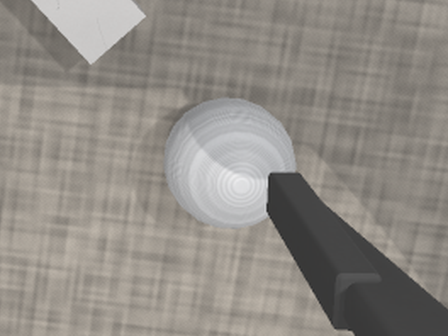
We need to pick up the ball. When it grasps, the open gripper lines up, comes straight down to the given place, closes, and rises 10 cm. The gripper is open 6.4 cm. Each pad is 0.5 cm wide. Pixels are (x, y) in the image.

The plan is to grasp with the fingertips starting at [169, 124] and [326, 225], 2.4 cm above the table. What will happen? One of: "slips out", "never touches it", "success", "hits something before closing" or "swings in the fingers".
success
